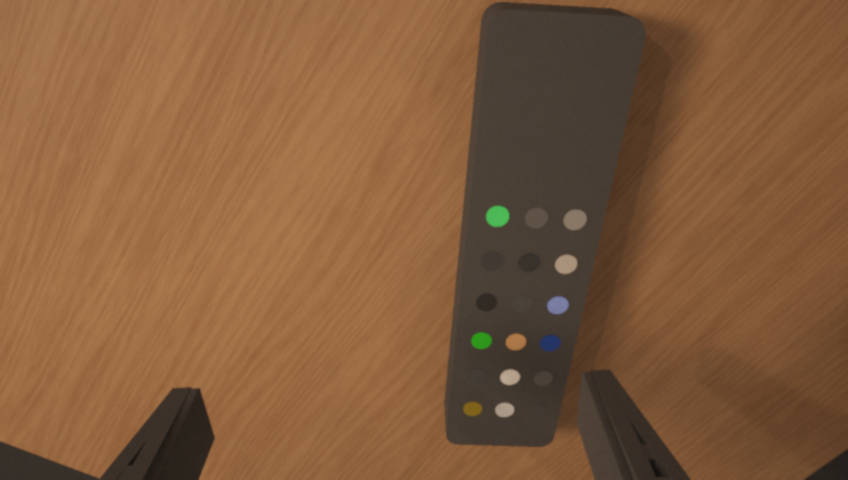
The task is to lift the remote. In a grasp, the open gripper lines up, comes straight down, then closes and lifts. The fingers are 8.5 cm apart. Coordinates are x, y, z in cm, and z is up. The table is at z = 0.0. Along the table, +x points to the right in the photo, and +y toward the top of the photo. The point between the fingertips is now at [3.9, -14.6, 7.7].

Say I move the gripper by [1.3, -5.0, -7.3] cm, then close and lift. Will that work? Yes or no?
No
